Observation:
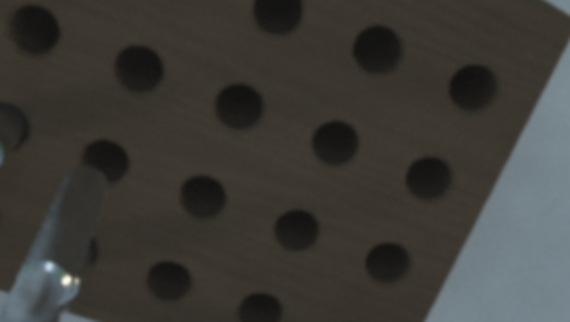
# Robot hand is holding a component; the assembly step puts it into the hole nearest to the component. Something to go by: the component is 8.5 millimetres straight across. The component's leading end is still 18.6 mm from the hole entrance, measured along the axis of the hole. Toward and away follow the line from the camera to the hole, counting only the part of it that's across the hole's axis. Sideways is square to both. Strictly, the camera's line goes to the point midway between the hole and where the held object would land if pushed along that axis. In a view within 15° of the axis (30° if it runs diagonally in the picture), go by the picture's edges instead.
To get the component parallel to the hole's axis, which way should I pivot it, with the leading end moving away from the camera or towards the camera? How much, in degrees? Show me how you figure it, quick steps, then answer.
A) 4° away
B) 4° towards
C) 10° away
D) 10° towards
If it were straight, the component would be seen about 25° from end-on
It's seen about 29° from end-on
Its tail end leans 29 - 25 = 4° away from the camera, so its leading end points towards the camera
Final answer: A
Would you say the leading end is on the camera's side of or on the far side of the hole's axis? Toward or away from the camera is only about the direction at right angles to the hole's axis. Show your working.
Leading end at x=86, y=184, hole at x=104, y=163
Gap along the axis ≈ 18.6 mm
Pushed straight in, it lands at x=103, y=150
Its miss has a component of 11.4 px towards the camera
Scale that way ≈ 4.42 px/mm
Offset = 11.4 / 4.42 = 2.6 mm
Final answer: Camera's side
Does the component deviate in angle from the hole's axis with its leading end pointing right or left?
Left
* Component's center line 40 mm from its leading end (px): x=35, y=304
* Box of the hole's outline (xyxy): [80, 141, 128, 185]
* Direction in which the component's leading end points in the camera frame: [-0.03, -0.41, 0.91]
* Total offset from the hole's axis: 2.9 mm
